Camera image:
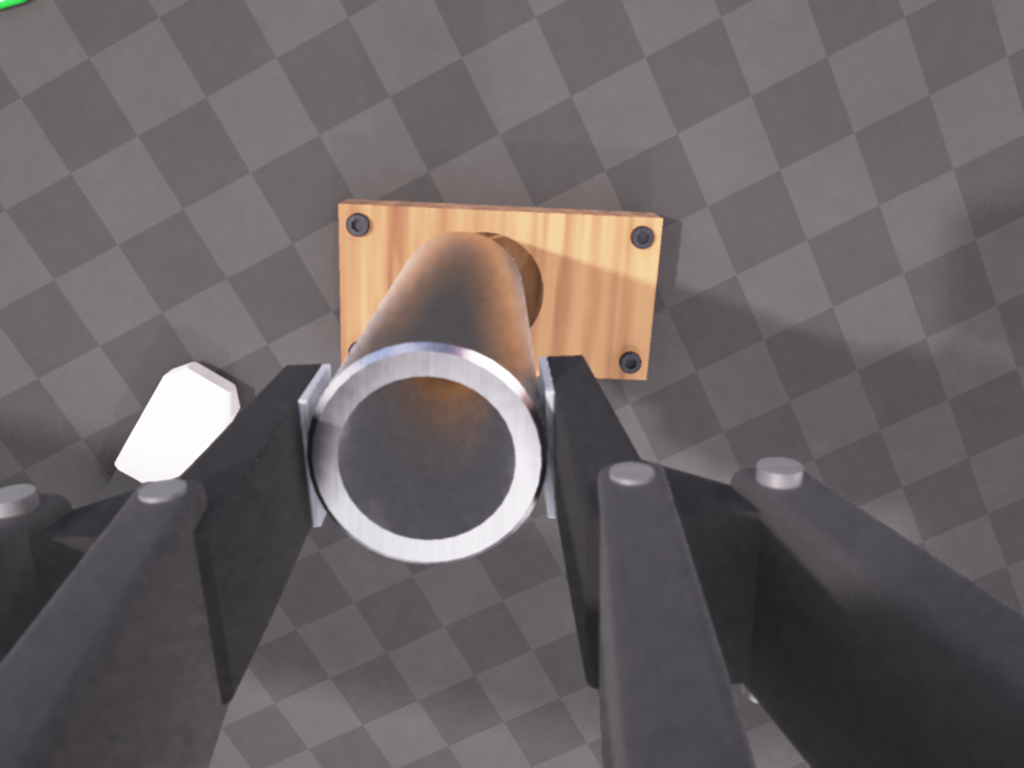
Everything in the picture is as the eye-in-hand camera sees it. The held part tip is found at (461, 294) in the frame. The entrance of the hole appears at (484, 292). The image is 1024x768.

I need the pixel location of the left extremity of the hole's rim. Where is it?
(424, 292)
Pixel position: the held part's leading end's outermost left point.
(399, 294)
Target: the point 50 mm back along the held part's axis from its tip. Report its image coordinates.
(451, 341)
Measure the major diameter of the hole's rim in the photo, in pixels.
119 px
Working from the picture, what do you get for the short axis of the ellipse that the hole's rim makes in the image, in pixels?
117 px
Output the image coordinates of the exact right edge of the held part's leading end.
(523, 293)
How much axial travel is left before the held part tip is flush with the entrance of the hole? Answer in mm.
Unclear when looking along the axis: about 0 to 17 mm. A side view would settle it.
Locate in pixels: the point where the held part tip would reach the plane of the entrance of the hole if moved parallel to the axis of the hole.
(462, 286)
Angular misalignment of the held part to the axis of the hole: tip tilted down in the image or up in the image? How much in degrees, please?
0°
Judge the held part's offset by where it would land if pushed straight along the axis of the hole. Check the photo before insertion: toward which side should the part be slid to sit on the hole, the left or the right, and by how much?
The right, 6.1 mm
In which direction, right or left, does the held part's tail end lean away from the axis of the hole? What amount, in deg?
0°
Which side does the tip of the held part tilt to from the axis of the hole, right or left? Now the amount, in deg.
0°
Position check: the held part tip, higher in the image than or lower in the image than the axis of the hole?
higher
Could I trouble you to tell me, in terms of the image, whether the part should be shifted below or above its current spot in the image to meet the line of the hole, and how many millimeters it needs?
Below, 1.8 mm
